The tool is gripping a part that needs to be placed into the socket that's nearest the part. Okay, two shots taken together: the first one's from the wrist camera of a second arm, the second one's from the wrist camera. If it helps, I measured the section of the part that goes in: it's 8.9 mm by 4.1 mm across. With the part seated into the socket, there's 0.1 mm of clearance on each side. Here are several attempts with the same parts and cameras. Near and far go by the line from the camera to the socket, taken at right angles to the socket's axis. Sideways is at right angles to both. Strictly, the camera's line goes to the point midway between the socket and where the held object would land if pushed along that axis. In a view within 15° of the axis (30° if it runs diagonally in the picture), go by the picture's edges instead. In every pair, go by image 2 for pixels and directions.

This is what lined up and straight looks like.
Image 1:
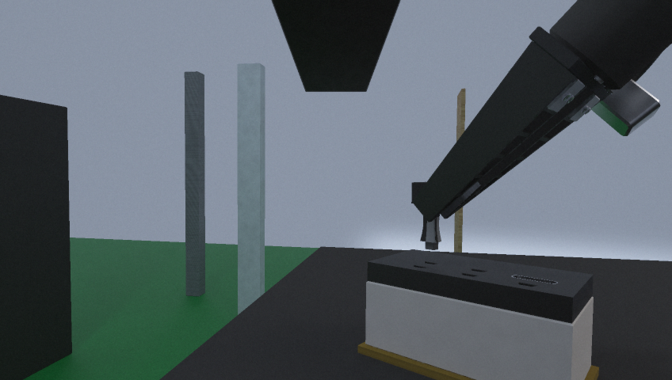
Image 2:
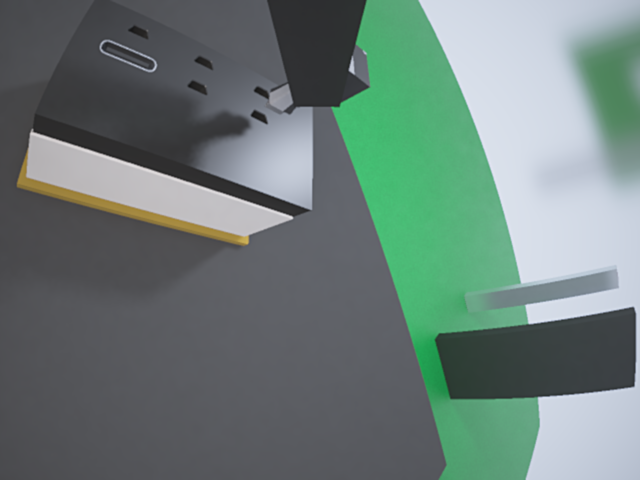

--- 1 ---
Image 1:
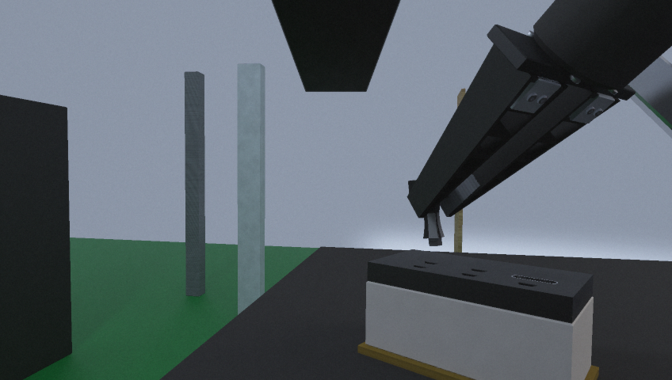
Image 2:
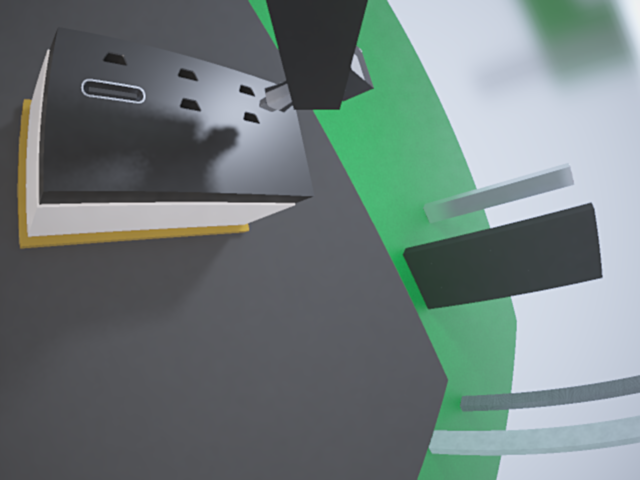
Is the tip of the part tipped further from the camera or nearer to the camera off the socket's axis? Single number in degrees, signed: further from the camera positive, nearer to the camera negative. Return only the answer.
-6
